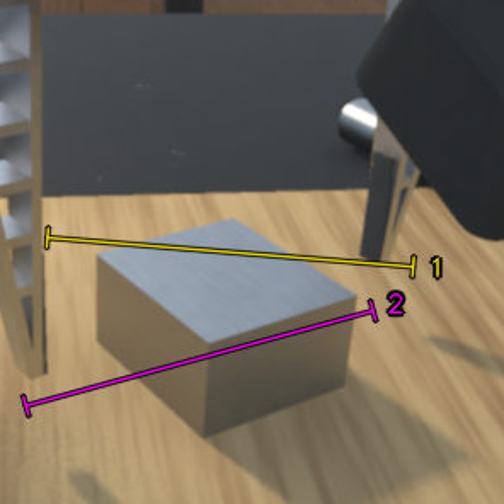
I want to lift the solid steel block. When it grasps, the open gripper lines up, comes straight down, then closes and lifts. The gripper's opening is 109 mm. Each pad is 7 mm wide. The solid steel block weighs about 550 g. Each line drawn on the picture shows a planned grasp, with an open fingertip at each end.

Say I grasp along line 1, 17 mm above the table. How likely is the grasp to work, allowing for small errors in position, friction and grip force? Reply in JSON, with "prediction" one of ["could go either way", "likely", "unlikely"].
{"prediction": "unlikely"}
